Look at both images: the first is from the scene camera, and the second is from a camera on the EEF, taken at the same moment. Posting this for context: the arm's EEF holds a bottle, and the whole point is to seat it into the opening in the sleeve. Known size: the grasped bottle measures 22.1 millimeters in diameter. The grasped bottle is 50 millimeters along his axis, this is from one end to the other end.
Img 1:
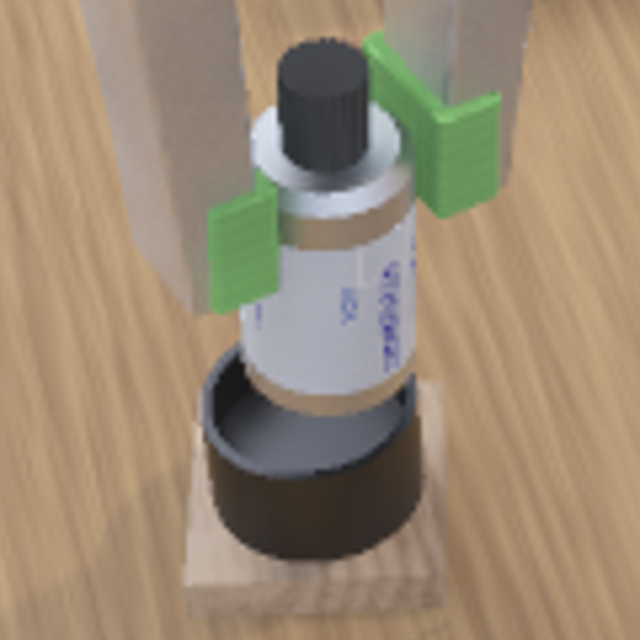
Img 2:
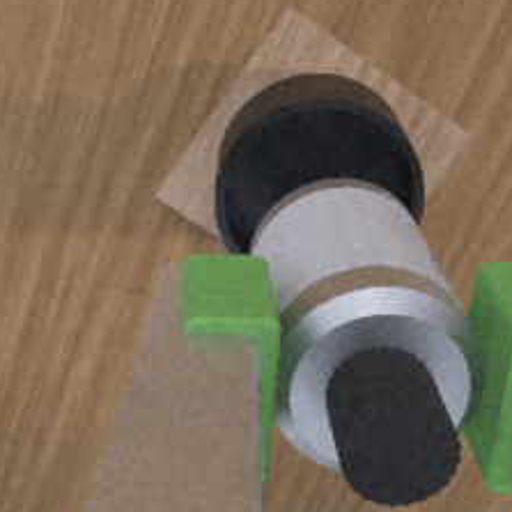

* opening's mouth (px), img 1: (308, 397)
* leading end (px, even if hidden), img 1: (330, 363)
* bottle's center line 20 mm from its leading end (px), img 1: (327, 249)
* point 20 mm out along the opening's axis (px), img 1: (295, 288)
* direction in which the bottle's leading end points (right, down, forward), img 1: [-0.02, 0.79, 0.61]
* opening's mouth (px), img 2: (318, 201)
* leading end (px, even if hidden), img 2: (332, 254)
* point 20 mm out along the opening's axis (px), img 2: (328, 253)
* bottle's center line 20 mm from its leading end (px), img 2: (353, 319)
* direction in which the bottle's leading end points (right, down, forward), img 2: [0.06, -0.47, 0.88]
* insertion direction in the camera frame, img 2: [0.12, -0.45, 0.89]
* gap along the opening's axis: 8.9 mm
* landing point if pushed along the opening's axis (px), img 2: (327, 231)
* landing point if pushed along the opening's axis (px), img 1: (335, 411)

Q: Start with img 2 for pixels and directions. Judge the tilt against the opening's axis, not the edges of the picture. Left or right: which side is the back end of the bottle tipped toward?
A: Right

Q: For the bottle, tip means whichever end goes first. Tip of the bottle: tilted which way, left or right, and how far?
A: 2.8° to the left

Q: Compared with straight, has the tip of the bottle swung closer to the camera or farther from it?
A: closer

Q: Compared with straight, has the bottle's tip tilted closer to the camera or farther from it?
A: Closer to the camera.

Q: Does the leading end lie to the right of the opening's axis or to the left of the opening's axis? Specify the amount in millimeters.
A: right, 0.5 mm

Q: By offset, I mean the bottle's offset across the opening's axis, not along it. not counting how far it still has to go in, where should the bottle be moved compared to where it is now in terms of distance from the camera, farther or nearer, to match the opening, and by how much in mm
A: nearer, 4.5 mm

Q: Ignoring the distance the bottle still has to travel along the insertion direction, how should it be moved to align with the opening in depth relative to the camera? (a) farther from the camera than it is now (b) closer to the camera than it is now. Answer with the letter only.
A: b
